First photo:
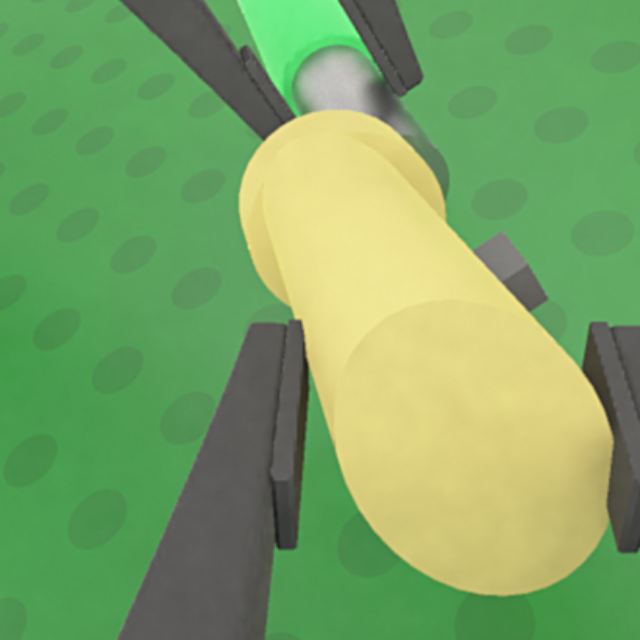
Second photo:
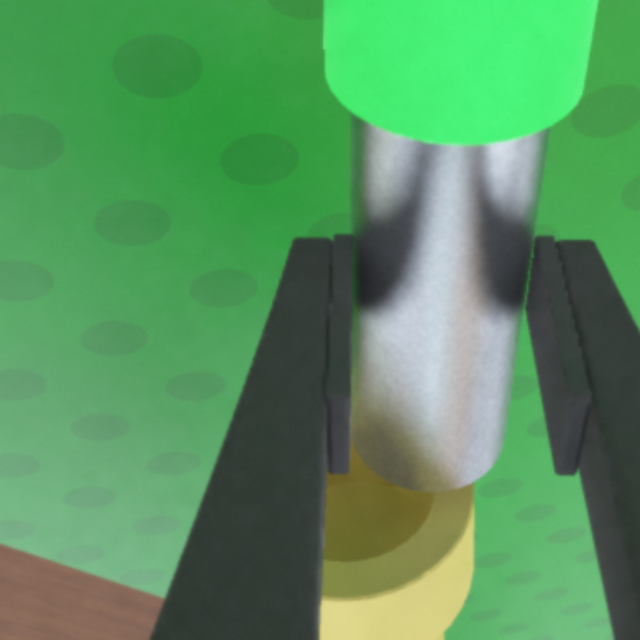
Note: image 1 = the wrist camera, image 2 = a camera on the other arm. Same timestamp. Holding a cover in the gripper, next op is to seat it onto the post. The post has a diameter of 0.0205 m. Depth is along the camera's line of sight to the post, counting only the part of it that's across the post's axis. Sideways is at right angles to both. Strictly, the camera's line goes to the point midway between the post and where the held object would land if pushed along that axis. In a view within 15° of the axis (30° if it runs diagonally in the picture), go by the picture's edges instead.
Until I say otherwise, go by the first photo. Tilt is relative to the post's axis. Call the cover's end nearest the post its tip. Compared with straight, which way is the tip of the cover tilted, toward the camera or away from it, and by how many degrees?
Away from the camera, 6°
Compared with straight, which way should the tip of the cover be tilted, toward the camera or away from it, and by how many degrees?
Toward the camera, 6°
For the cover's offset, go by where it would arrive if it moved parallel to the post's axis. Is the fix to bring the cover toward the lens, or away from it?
Away from the lens, 5.8 mm.
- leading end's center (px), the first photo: (332, 199)
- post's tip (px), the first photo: (395, 187)
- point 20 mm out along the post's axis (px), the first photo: (425, 239)
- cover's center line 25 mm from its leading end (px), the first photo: (364, 255)
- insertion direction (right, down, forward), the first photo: [-0.22, -0.45, 0.87]
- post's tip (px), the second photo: (427, 424)
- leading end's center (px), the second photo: (349, 487)
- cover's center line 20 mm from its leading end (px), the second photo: (356, 584)
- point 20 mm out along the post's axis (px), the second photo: (420, 513)
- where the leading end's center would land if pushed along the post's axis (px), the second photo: (349, 468)
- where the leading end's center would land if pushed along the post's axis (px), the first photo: (328, 190)
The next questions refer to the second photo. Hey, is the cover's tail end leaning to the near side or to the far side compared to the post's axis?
near side
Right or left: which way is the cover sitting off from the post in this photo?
left
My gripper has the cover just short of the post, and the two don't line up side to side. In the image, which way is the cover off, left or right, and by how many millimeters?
Left, 9.9 mm
